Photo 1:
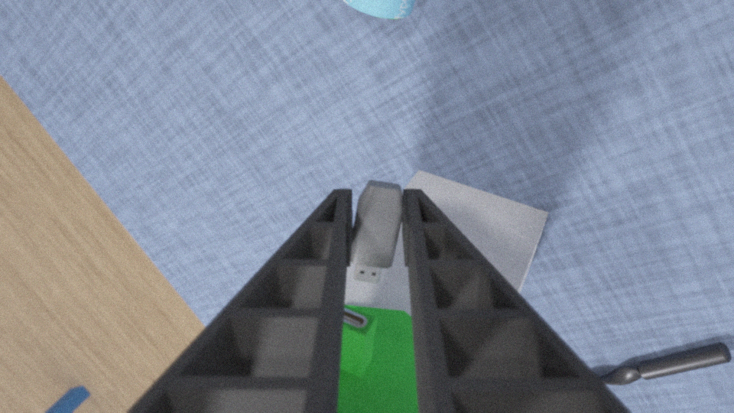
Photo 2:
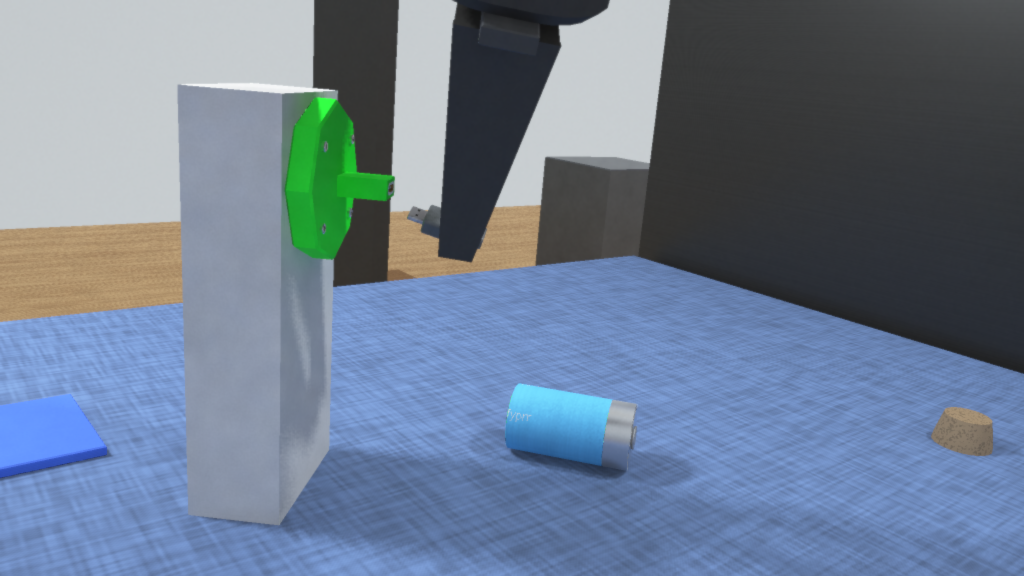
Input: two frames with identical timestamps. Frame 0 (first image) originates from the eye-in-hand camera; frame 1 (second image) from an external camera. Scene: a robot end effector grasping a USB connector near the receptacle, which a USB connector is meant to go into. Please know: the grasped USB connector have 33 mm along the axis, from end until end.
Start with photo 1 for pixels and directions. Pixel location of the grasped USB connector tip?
x=366, y=280
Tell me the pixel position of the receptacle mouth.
x=350, y=317
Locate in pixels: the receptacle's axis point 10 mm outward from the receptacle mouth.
x=352, y=295
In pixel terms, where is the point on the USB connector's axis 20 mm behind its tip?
x=377, y=223
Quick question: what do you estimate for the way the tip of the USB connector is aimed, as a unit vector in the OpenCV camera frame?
[-0.17, 0.91, 0.39]
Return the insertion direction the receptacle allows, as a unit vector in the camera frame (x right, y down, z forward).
[-0.08, 0.79, 0.60]
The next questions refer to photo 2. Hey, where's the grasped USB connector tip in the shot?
x=409, y=212
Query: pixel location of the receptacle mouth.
x=390, y=188
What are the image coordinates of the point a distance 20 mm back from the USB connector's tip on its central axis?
x=455, y=228
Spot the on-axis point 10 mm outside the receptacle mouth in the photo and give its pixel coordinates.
x=414, y=190
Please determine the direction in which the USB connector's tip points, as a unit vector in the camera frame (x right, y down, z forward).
[-0.94, -0.34, -0.04]
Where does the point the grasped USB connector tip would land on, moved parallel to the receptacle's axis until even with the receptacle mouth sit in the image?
x=389, y=210
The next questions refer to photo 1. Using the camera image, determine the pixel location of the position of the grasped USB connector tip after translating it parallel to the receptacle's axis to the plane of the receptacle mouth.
x=364, y=298
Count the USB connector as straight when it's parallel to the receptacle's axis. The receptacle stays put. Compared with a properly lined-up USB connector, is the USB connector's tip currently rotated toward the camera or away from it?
The tip is rotated 14° toward the camera.
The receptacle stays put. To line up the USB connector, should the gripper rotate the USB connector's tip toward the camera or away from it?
Rotate the tip 14° away from the camera.
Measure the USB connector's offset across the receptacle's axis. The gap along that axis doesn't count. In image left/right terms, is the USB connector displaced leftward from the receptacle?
No
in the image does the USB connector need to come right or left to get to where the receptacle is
left
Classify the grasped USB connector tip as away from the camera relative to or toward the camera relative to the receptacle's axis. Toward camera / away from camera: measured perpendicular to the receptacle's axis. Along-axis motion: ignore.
away
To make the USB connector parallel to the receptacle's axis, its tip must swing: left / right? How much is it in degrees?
4° right
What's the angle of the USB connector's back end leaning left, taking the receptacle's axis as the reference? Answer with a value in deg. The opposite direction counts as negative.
-4
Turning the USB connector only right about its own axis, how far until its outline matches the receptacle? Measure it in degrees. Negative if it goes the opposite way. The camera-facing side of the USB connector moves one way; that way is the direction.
-25
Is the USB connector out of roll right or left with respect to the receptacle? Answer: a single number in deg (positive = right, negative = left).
25
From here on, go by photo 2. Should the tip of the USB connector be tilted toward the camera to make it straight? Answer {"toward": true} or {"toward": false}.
{"toward": false}
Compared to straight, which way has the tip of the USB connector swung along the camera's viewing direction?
Toward the camera
